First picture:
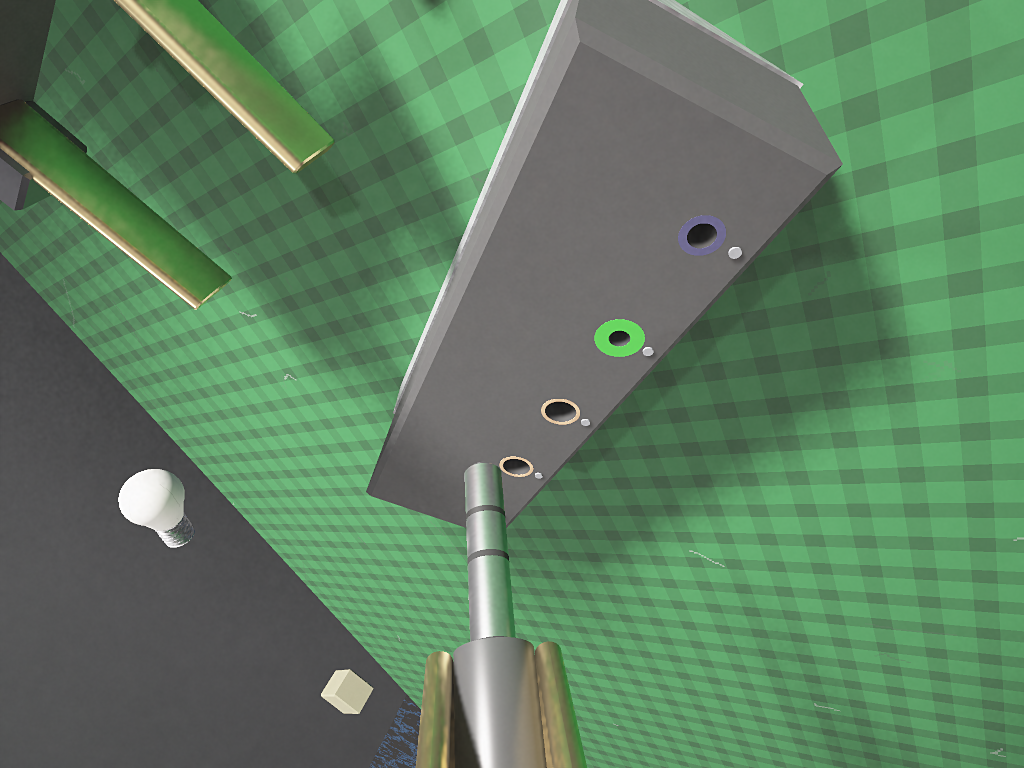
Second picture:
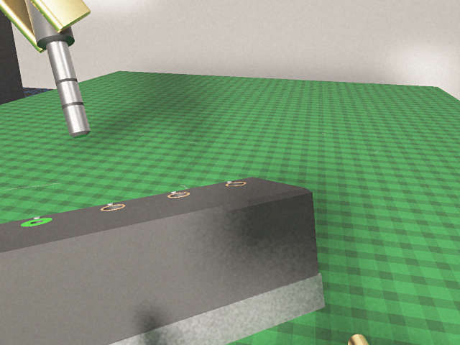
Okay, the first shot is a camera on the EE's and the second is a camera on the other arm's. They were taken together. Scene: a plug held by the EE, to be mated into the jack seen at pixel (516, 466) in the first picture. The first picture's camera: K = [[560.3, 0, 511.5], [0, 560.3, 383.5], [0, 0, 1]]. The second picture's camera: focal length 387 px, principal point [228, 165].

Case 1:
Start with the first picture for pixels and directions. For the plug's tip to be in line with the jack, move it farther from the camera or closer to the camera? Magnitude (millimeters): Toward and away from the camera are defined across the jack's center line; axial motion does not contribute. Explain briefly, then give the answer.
The first picture: tip at [482, 469], jack at [516, 466]
The second picture: tip at [80, 136], jack at [178, 195]
Let g be the gap along the axis, d the offset away from the first picture's camera, and s the offset to the right in the first picture
s ≈ -6.7 mm
In the first picture it looks 1.3 mm out along the axis: 0.82 g + 0.57 d + 0.02 s = 1.3
In the second picture it looks -27.3 mm across the axis (right is positive): 0.84 d - 0.55 s = -27.3
Solving: g = 27.4 mm, d = -36.9 mm
Answer: farther, 36.9 mm

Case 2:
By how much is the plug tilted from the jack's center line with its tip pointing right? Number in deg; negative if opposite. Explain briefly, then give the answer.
Tip at [482, 469]
30 mm back along its center line: [493, 651]
If it were straight, that would be at [444, 649]
The difference has a component of 48.9 px right
At about 7.31 px/mm, that's 48.9 / 7.31 = 6.7 mm
Its rear end leans asin(6.7 / 30) = 13° that way, so its tip points left
Answer: -13

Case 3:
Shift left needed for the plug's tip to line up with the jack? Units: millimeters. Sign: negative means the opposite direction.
-6.7
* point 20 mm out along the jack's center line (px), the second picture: [172, 144]
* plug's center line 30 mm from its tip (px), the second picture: [56, 42]
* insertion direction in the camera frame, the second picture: [0.10, 0.99, 0.13]
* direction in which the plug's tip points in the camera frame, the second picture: [0.26, 0.96, -0.03]
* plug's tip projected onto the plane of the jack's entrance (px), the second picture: [94, 221]
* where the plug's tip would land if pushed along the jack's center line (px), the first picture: [505, 360]
